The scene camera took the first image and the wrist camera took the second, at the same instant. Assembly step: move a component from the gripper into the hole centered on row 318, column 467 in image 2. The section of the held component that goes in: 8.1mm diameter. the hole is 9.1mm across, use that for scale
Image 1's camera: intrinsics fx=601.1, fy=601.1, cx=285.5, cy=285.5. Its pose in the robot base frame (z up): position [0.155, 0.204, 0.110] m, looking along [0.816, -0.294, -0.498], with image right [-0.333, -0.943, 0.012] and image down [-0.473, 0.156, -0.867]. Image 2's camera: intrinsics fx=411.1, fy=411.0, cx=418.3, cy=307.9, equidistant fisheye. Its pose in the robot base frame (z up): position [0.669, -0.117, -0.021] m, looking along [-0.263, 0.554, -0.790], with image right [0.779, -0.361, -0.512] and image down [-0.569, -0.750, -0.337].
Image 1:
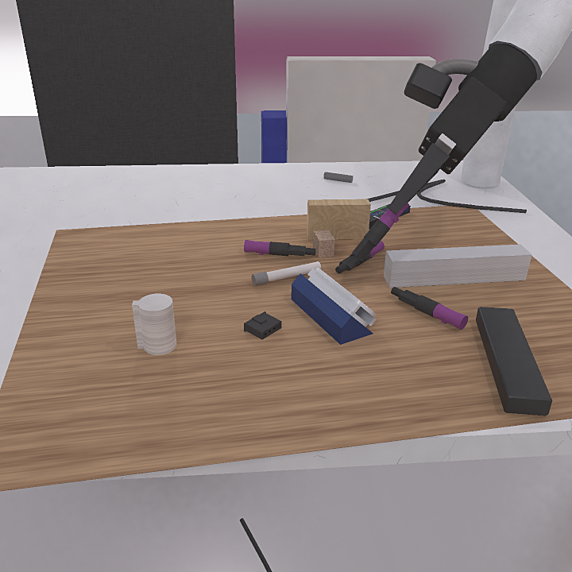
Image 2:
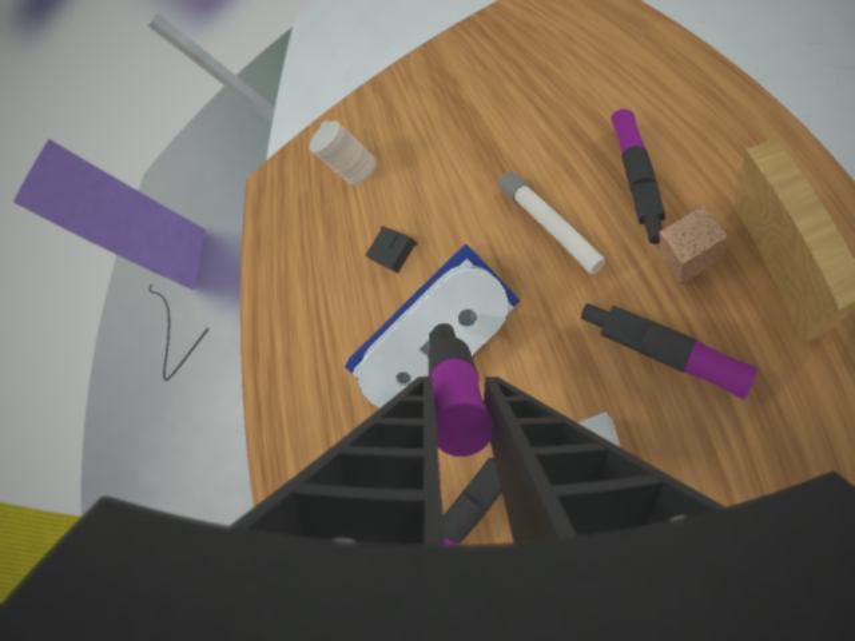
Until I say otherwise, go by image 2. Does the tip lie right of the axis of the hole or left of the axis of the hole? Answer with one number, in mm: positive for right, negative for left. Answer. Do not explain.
-11.5
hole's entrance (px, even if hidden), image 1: (335, 282)
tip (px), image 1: (349, 266)
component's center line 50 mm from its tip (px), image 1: (381, 227)
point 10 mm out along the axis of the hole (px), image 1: (342, 274)
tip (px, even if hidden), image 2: (444, 331)
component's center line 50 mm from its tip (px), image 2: (453, 377)
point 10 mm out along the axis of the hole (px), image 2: (470, 324)
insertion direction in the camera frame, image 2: [0.01, -0.22, 0.97]
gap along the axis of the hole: 19.9 mm
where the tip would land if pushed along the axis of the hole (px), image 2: (442, 320)
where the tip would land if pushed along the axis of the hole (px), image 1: (336, 282)
